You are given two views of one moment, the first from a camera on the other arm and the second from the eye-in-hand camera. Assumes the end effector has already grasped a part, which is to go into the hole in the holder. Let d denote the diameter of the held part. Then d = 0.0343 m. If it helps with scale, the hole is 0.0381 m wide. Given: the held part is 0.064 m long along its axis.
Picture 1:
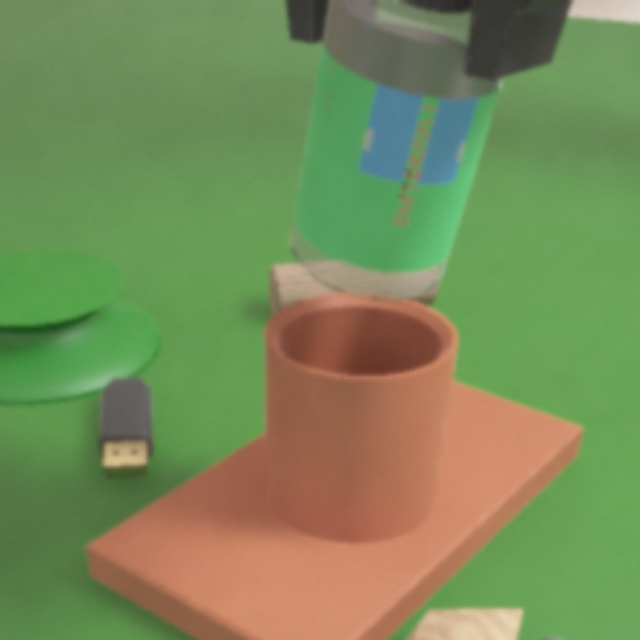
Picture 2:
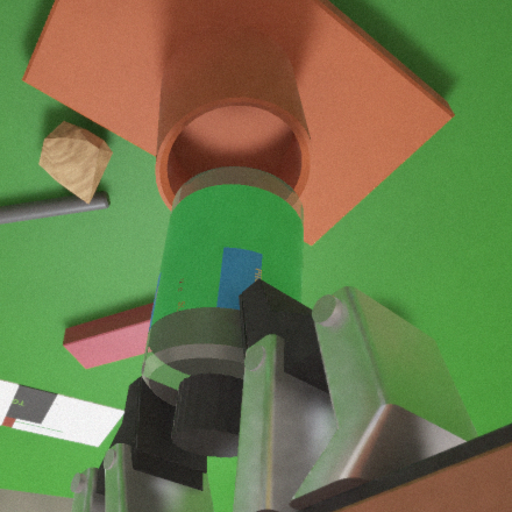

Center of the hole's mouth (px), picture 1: (360, 332)
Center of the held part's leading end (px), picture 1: (365, 262)
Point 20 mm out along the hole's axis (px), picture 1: (365, 246)
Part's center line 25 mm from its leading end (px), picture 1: (392, 147)
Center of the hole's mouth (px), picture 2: (234, 174)
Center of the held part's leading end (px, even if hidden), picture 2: (237, 211)
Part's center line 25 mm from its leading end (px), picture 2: (229, 289)
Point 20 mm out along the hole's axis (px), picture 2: (238, 220)
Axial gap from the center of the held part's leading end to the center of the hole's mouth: 0.0165 m
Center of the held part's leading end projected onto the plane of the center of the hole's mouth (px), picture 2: (234, 174)
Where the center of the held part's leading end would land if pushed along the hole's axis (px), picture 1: (360, 332)
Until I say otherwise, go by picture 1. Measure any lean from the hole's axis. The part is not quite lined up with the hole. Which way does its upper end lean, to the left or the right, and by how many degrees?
To the right, 9°
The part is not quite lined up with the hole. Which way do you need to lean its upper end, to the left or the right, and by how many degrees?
To the left, 9°
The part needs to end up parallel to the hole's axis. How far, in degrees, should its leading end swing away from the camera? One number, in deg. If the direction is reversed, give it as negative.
-7
